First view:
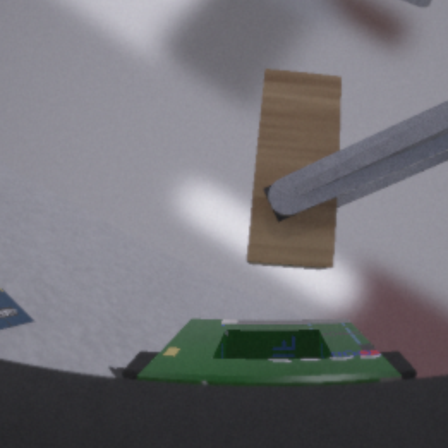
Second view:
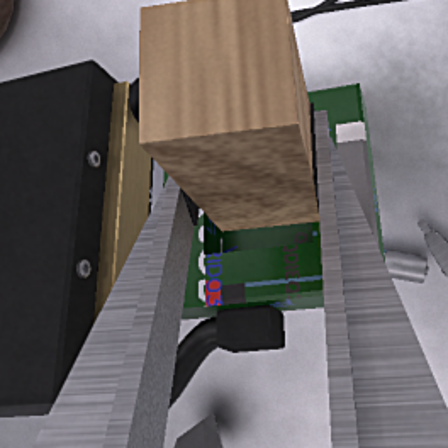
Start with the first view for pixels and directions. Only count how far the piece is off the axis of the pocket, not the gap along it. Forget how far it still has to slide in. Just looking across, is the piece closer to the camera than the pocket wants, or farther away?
farther away

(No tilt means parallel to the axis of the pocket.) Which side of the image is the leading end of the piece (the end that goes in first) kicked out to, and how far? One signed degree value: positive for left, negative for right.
5°

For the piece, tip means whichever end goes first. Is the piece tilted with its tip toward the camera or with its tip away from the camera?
It's tilted 7° with its tip toward the camera.

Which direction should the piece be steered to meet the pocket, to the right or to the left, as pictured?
It should be steered to the left.
